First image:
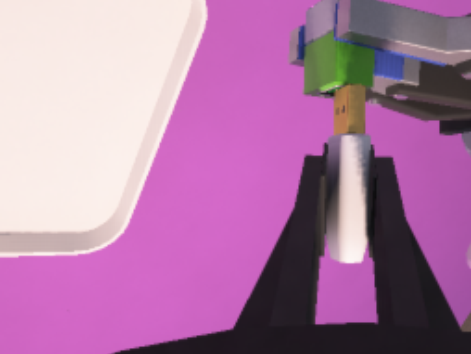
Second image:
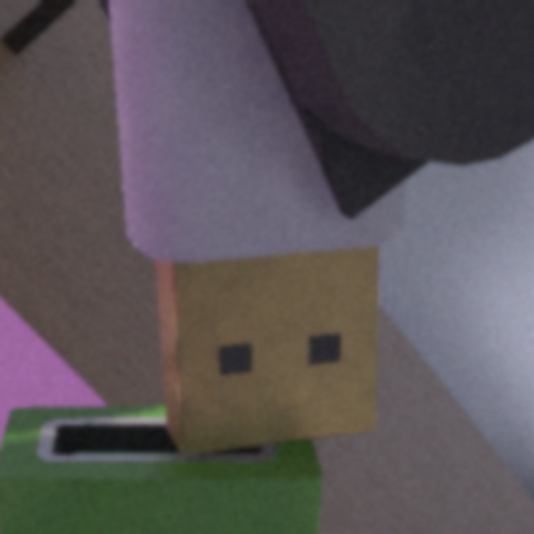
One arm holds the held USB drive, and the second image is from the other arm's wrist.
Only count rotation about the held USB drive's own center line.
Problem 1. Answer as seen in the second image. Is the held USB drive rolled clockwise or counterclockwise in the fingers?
Clockwise
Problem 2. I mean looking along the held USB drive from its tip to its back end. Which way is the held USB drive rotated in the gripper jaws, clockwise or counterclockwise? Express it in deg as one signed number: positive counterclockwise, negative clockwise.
17.6
